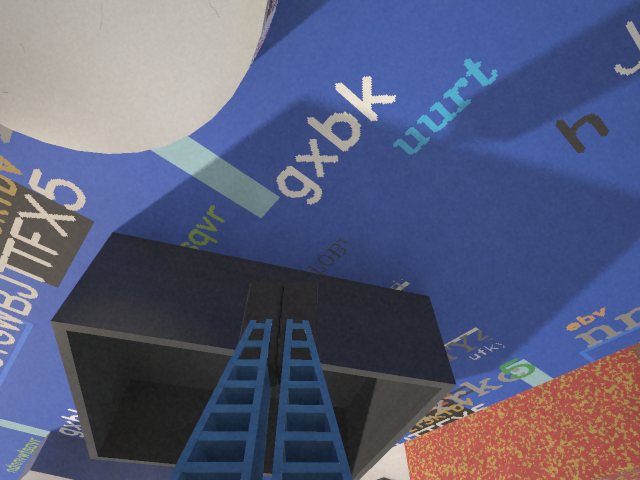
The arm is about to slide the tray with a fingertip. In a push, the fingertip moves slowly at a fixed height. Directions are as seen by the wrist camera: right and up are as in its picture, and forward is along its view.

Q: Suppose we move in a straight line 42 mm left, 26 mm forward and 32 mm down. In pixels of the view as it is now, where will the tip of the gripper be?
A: (186, 362)

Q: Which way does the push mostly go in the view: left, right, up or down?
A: left

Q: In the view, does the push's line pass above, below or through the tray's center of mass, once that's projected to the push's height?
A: Above it

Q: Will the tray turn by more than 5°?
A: Yes
